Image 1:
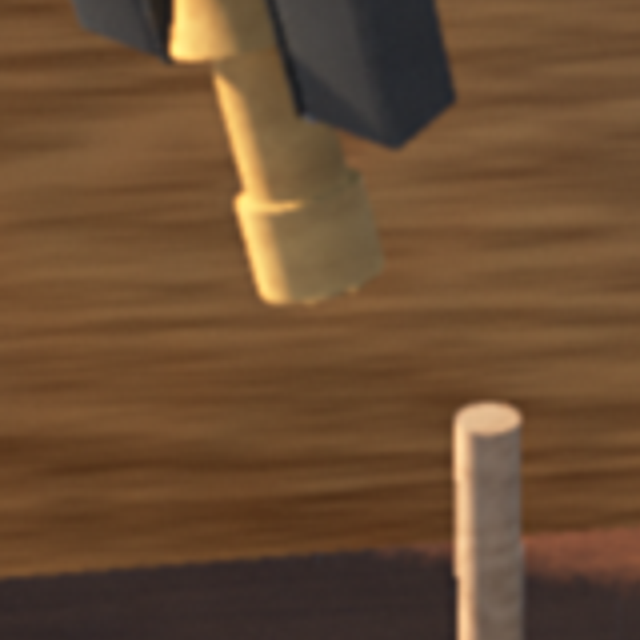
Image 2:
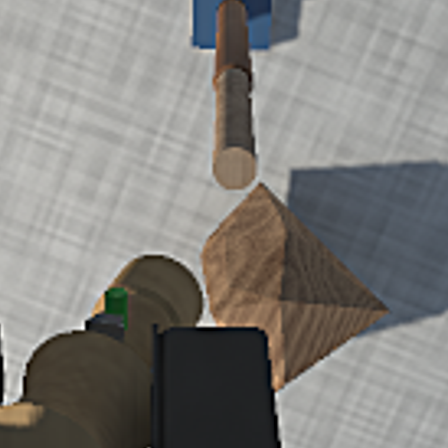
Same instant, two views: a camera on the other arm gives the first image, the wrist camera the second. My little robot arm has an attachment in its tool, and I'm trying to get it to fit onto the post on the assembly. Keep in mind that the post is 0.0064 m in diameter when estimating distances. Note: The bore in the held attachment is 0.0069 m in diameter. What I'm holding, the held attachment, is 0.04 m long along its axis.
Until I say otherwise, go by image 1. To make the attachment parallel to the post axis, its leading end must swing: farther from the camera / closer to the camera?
Farther

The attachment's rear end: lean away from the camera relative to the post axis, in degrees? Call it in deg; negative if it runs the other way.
7

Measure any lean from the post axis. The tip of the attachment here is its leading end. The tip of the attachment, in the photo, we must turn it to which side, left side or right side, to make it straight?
left

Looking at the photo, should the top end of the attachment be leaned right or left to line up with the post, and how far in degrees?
Right, 12°

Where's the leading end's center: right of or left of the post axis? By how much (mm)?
15.6 mm left

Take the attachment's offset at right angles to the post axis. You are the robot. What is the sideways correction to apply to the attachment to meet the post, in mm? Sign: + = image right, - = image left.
+15.6 mm

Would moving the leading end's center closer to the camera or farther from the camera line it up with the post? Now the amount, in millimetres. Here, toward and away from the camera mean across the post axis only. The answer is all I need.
2.5 mm farther

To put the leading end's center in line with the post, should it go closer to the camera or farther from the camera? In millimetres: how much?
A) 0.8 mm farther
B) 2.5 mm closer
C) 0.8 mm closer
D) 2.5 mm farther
D
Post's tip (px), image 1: [487, 418]
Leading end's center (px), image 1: [324, 281]
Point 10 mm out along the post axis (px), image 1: [486, 329]
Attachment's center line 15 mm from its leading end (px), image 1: [285, 134]
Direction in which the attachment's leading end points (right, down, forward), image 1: [0.19, 0.92, 0.33]
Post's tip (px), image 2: [234, 169]
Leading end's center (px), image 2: [159, 296]
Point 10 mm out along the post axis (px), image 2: [235, 190]
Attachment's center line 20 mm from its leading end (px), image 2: [107, 374]
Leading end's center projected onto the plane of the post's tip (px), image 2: [167, 249]
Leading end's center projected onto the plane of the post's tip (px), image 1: [330, 435]

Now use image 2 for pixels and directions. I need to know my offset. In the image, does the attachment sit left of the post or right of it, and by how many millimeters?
Left of it, 8.8 mm

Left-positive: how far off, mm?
8.8 mm

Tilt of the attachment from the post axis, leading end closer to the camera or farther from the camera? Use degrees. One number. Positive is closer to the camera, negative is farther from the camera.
4
